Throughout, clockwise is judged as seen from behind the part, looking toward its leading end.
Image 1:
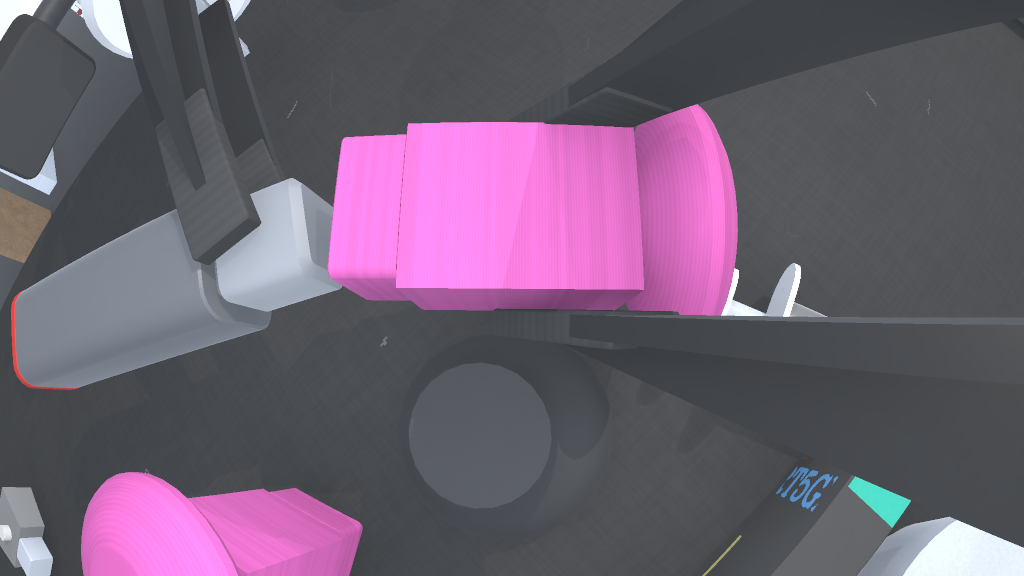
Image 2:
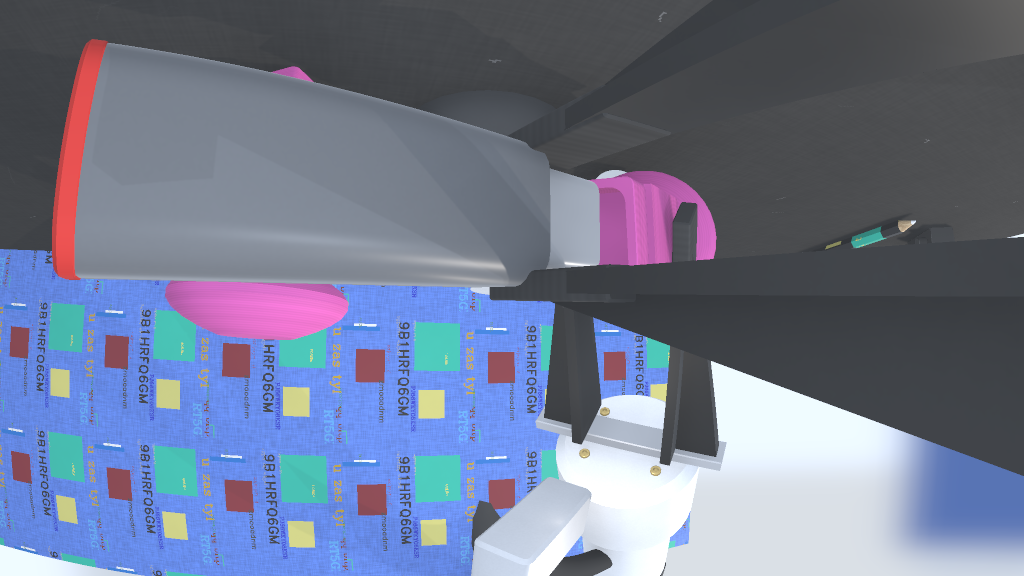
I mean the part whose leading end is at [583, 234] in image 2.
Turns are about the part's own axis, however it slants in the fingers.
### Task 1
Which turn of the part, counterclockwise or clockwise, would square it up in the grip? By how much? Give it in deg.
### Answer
counterclockwise, 9°
